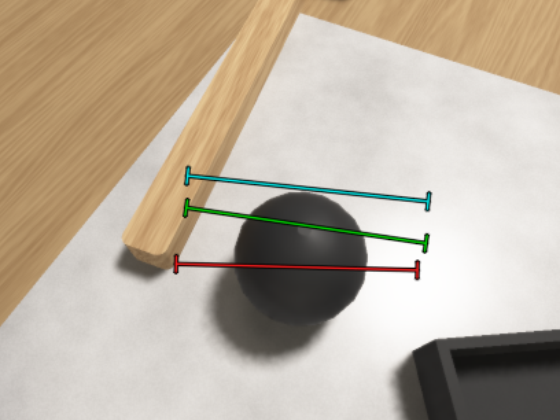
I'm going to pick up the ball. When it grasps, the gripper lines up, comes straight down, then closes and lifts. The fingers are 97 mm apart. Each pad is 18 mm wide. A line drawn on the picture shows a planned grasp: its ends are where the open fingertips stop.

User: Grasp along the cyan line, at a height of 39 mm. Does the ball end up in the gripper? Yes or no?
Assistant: No
